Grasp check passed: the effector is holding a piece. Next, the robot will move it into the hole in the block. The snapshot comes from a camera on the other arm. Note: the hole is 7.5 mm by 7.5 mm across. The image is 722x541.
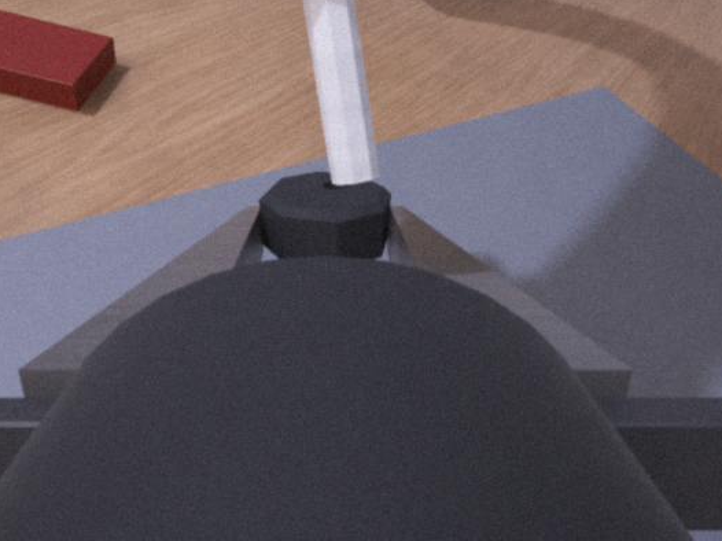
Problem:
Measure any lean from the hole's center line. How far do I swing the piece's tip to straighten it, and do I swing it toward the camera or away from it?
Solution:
11°, away from the camera
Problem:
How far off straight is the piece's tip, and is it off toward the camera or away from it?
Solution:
11°, toward the camera
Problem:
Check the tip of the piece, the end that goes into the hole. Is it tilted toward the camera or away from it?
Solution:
Toward the camera
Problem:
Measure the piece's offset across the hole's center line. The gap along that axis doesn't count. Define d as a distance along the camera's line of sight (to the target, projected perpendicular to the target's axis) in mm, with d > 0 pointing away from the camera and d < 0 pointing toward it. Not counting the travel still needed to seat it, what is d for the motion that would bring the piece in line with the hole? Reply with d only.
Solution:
78.3
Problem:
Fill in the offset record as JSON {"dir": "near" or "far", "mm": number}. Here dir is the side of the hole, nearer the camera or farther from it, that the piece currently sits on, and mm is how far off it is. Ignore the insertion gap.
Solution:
{"dir": "near", "mm": 78.3}
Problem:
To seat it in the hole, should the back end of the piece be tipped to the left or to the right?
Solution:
right
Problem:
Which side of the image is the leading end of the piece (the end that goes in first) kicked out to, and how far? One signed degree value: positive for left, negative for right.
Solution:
-10°
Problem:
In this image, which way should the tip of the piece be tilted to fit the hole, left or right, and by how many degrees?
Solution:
Left, 10 degrees
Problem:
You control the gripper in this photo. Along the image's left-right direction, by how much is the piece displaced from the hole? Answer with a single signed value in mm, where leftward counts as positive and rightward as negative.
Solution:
-4.4 mm
